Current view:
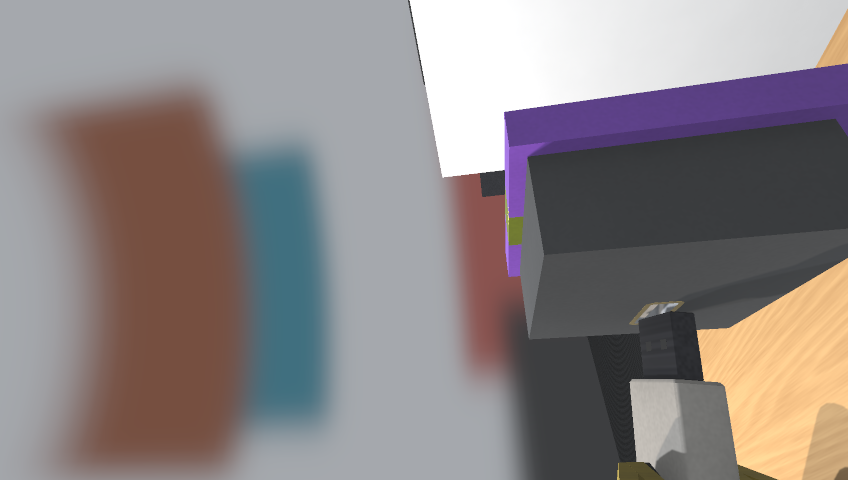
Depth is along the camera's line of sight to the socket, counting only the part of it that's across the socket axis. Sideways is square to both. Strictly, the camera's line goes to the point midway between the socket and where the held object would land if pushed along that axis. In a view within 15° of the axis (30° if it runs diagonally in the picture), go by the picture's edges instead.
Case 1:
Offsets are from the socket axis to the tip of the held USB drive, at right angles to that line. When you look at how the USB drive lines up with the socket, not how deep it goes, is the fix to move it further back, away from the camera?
Yes

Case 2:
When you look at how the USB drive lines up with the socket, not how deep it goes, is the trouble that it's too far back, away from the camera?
No

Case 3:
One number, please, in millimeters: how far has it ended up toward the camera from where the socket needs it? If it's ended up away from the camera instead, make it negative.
+2 mm

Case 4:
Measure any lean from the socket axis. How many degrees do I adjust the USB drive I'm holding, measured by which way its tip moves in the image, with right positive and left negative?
-9°

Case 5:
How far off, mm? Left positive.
-1 mm

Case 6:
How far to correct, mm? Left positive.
1 mm

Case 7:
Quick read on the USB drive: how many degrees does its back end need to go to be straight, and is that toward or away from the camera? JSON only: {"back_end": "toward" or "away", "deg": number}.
{"back_end": "toward", "deg": 6}

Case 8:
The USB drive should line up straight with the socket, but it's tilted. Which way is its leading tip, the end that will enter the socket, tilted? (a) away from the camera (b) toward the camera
b

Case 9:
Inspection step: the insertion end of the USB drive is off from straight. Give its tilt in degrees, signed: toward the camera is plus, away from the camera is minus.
6°
